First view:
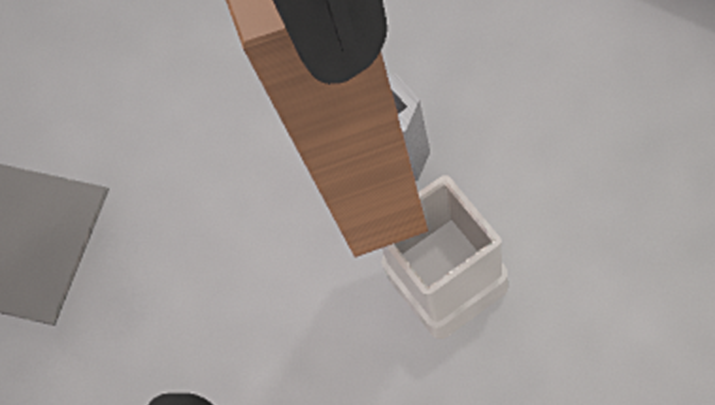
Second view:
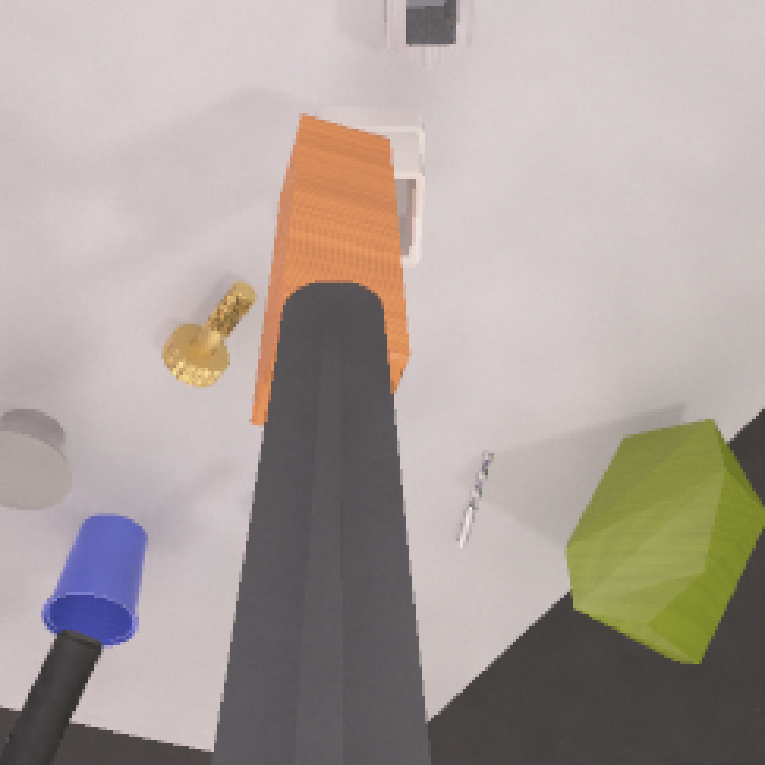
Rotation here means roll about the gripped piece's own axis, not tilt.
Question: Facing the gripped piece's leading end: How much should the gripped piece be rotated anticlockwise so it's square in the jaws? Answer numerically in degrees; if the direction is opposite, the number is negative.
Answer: -16
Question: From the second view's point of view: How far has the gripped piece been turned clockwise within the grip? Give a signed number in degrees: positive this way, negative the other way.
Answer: 16
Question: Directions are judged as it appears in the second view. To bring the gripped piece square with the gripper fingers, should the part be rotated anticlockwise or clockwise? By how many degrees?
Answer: Anticlockwise, 16°
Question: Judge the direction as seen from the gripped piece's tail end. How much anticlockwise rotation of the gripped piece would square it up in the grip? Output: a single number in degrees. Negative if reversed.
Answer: 16
